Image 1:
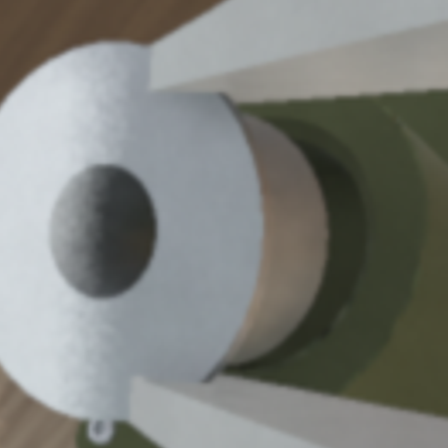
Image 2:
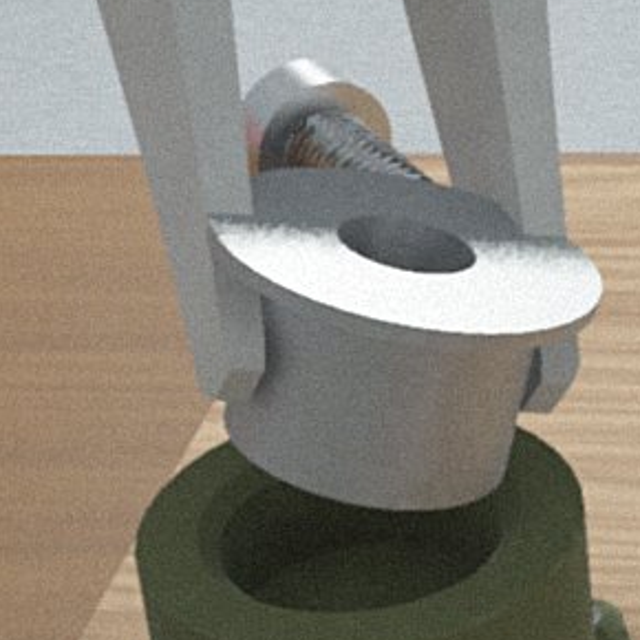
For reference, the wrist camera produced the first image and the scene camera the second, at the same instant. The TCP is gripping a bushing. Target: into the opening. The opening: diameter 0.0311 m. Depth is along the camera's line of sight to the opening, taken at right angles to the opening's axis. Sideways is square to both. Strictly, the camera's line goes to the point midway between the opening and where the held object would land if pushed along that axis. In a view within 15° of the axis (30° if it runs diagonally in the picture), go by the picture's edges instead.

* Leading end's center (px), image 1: [216, 238]
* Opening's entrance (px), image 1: [248, 246]
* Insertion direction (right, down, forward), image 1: [0.52, 0.34, 0.78]
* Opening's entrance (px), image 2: [359, 516]
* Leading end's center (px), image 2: [364, 439]
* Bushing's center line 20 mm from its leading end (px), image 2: [401, 269]
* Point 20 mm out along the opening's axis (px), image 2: [338, 356]
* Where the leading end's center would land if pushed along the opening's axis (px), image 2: [373, 506]
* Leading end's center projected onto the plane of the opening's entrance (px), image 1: [252, 262]

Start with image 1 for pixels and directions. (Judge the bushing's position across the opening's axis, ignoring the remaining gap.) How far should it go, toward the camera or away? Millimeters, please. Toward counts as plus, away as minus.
-1.9 mm

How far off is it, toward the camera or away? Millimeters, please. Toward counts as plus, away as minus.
+1.9 mm

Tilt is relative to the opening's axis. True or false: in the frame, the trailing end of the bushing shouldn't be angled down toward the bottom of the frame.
True

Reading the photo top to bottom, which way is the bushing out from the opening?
Toward the bottom

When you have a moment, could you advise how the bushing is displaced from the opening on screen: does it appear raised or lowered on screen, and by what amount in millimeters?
Lowered, 1.3 mm

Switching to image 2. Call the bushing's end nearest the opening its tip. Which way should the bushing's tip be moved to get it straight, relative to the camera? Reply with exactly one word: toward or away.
away

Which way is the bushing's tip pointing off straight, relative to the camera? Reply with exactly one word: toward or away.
toward
